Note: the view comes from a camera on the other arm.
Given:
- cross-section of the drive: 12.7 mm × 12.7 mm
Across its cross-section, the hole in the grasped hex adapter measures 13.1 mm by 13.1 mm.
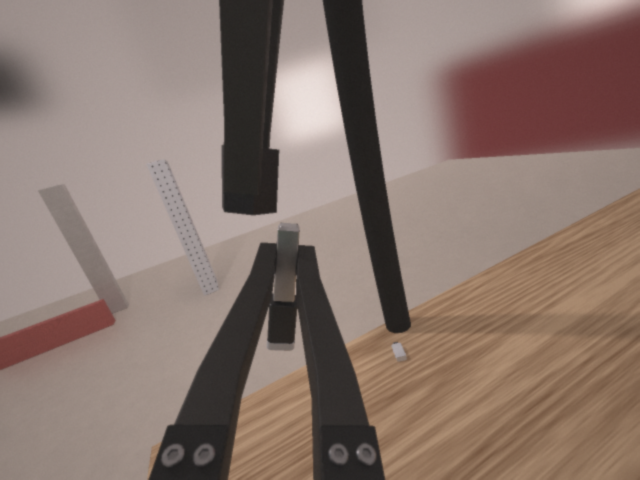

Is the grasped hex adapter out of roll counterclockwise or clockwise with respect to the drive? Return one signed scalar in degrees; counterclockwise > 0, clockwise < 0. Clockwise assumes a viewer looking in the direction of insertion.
16
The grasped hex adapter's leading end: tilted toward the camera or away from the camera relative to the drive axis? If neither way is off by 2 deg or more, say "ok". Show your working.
If it were straight, the grasped hex adapter would be seen about 79° from end-on
It's seen about 80° from end-on
Its back end leans 80 - 79 = 1° away from the camera, so its leading end points toward the camera
Final answer: ok
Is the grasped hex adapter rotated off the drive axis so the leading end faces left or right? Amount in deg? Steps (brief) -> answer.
Leading end at [249, 210]
10 mm back along its center line: [249, 190]
If it were straight, that would be at [249, 190]
The difference has a component of 0.3 px left
At about 1.99 px/mm, that's 0.3 / 1.99 = 0.2 mm
Its back end leans asin(0.2 / 10) = 1° that way, so its leading end points right
Final answer: Right, 1 deg
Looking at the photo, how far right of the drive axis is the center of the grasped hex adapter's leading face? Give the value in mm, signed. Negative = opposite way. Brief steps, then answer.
Leading end at [249, 210], drive at [289, 224]
Gap along the axis ≈ 9.7 mm
Pushed straight on, it lands at [248, 227]
Its miss has a component of 40.3 px left
Scale that way ≈ 1.81 px/mm
Offset = 40.3 / 1.81 = 22.3 mm
Final answer: -22.3
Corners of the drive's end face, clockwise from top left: [280, 222], [297, 223], [298, 227], [279, 226]
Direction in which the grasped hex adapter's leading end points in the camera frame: [-0.08, 0.96, 0.26]
